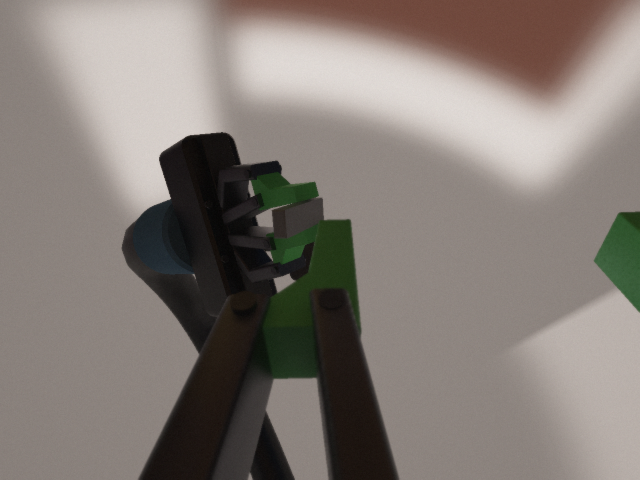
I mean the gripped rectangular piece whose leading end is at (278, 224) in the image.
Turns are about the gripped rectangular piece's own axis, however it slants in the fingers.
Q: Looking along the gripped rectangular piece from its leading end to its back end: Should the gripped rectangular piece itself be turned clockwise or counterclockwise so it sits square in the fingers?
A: counterclockwise
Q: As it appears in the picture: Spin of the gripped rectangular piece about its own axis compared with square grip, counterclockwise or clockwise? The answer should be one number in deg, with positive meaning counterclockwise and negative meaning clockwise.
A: -12
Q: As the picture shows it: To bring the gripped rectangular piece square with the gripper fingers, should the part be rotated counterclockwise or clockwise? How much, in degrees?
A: counterclockwise, 12°
